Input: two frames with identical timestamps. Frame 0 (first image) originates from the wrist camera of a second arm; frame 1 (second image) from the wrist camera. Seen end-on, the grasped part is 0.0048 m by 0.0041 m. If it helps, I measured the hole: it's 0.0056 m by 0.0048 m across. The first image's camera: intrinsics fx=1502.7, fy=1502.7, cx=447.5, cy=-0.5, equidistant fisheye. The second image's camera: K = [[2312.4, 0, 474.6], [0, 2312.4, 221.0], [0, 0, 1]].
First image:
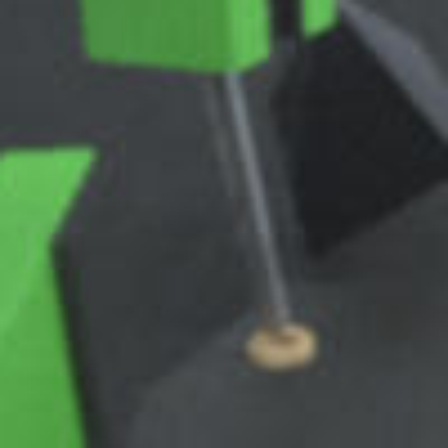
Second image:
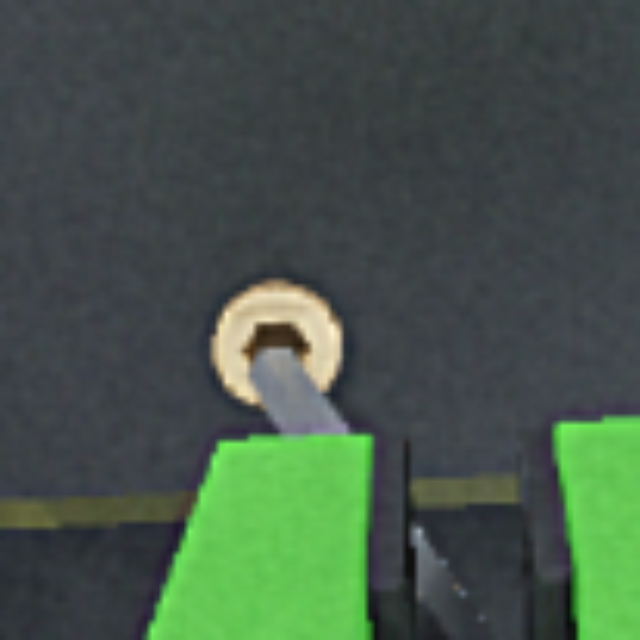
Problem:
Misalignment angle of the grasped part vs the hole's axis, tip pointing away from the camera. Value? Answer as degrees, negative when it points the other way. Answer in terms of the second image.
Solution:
4.6
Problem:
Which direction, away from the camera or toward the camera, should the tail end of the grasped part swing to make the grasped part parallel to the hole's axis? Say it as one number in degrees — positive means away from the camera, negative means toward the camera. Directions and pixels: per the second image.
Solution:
4.6
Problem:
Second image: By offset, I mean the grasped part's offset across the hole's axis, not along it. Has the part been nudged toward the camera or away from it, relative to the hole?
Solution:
Away from it
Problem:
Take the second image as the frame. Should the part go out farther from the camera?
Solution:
No
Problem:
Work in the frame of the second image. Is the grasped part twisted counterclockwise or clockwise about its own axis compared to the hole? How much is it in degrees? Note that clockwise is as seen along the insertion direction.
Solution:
0.0°
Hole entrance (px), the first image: (281, 339)
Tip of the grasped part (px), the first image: (275, 327)
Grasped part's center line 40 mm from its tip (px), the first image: (227, 111)
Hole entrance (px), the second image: (277, 352)
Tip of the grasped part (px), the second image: (275, 372)
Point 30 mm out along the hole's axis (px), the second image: (251, 499)
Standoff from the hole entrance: 2 mm
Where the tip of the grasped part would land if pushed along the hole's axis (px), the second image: (276, 364)
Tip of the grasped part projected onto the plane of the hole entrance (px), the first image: (276, 338)
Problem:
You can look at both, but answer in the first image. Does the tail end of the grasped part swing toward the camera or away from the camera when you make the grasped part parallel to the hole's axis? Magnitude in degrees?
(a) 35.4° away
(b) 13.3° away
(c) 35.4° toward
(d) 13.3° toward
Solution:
b
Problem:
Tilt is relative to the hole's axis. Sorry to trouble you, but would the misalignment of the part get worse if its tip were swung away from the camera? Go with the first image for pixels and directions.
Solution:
Yes
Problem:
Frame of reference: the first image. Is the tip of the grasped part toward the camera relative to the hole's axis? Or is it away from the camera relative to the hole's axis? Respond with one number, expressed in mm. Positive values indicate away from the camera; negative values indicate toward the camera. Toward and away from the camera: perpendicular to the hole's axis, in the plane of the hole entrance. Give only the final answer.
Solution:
1
